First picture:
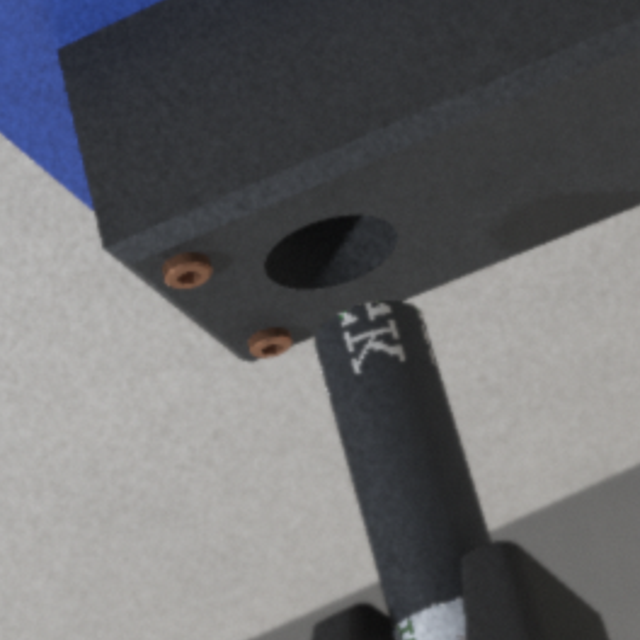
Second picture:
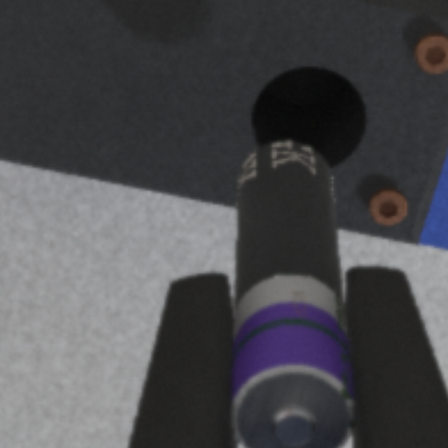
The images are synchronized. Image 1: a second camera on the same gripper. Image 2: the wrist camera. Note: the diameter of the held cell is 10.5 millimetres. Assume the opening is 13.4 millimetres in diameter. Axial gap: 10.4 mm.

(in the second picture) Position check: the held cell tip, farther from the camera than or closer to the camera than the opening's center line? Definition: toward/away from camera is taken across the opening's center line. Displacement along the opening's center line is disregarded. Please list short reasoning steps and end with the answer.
The second picture: leading end at [285, 183], opening at [308, 120]
The first picture: leading end at [367, 326], opening at [331, 253]
Let g be the gap along the axis, d the offset away from the second picture's camera, and s the offset to the right in the second picture
s ≈ -3.1 mm
In the second picture it looks 6.6 mm out along the axis: 0.41 g + 0.91 d + 0.02 s = 6.6
In the first picture it looks 7.3 mm out along the axis: 0.88 g - 0.42 d + 0.24 s = 7.3
Solving: g = 10.4 mm, d = 2.6 mm
=> farther
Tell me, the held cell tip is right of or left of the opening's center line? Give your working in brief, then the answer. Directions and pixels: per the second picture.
Leading end at [285, 183], opening at [308, 120]
Gap along the axis ≈ 10.4 mm
Pushed straight in, it lands at [283, 142]
Its miss has a component of 26.4 px left
Scale that way ≈ 8.59 px/mm
Offset = 26.4 / 8.59 = 3.1 mm
=> left
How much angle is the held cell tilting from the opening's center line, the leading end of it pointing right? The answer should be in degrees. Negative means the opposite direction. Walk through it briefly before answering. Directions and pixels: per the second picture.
Leading end at [285, 183]
30 mm back along its center line: [290, 329]
If it were straight, that would be at [290, 329]
The difference has a component of 0.0 px left
At about 10.85 px/mm, that's 0.0 / 10.85 = 0.0 mm
Its rear end leans asin(0.0 / 30) = 0° that way
=> 0
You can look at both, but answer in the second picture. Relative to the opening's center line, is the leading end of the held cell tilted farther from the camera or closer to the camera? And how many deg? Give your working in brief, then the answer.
If it were straight, the held cell would be seen about 27° from end-on
It's seen about 27° from end-on
Its rear end leans 27 - 27 = 0°
=> 0°
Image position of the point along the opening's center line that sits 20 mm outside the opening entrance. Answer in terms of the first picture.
[384, 437]
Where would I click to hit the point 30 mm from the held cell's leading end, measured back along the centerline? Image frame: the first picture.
[455, 628]
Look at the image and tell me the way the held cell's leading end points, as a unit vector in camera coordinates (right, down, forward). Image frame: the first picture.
[-0.26, -0.91, 0.32]
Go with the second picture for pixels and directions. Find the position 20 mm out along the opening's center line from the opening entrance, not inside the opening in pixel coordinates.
[314, 200]
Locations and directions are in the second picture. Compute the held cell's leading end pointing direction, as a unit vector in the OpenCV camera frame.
[0.00, -0.47, 0.88]
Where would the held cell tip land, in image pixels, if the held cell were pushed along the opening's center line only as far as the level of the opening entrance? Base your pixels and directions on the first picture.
[339, 230]
